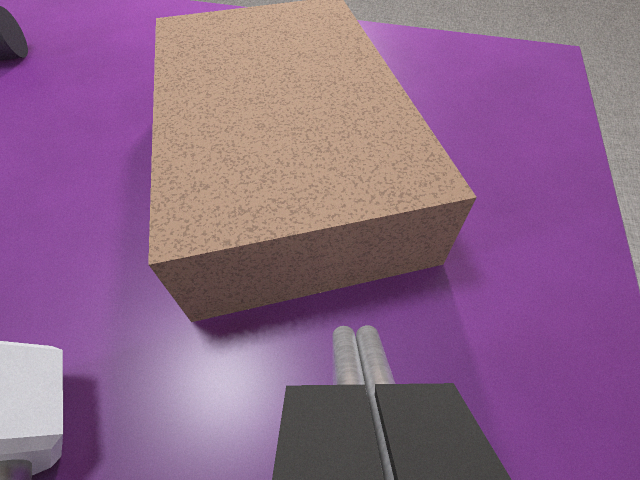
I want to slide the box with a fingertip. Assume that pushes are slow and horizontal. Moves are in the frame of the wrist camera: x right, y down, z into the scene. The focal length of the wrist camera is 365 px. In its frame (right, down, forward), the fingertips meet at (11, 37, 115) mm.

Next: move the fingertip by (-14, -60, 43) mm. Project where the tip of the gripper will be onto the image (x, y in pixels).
(312, 186)

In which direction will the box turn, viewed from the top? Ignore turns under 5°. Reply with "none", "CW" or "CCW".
none

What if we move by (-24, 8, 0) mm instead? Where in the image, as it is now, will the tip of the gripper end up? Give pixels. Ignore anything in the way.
(279, 382)

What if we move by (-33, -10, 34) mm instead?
(264, 306)
